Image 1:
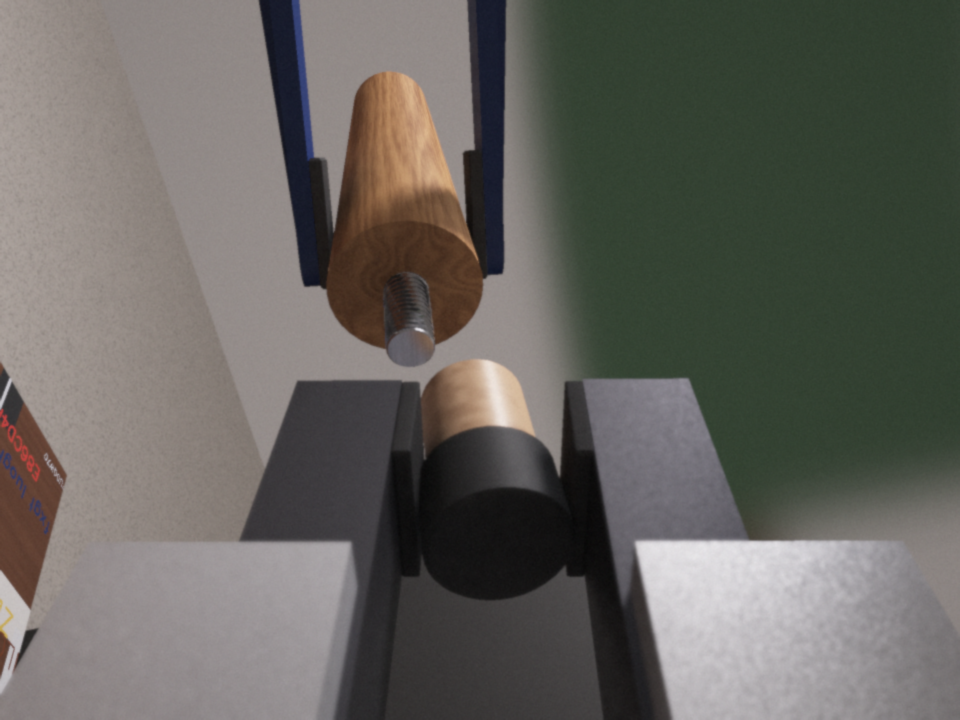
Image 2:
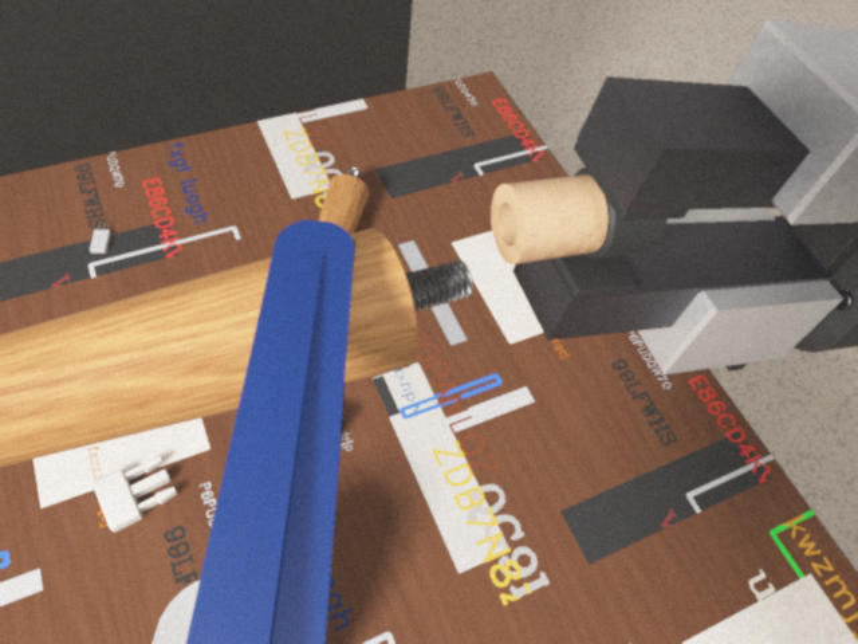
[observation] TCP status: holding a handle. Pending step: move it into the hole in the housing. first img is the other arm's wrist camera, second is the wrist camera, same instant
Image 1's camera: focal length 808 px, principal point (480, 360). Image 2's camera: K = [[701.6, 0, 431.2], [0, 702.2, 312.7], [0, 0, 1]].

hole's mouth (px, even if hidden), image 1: (471, 403)
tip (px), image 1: (410, 349)
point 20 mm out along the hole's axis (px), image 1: (458, 336)
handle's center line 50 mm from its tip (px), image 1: (397, 197)
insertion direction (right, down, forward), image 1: [0.12, 0.53, -0.84]
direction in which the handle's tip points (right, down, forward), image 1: [0.12, 0.63, -0.77]
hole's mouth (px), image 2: (507, 224)
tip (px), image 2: (464, 278)
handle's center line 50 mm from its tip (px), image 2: (207, 346)
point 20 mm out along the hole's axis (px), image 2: (410, 237)
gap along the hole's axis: 0.92 cm
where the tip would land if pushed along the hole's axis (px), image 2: (506, 271)
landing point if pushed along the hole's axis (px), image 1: (413, 381)
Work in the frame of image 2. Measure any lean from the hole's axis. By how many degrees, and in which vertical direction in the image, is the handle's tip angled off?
5.3° up
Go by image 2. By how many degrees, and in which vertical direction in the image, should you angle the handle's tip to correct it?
5.3° down
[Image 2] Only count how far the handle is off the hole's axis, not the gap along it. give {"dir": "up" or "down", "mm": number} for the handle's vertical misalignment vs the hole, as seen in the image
{"dir": "down", "mm": 9.2}
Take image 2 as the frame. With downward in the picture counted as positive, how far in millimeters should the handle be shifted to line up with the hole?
-9.2 mm
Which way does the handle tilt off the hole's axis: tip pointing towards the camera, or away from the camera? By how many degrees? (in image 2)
away, 4.8°
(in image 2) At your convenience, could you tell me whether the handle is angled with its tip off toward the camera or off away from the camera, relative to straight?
Away
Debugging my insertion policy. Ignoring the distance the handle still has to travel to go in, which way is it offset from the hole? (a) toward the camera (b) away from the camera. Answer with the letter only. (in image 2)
b
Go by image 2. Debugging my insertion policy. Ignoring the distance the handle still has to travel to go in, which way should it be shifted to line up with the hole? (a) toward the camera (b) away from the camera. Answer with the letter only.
a
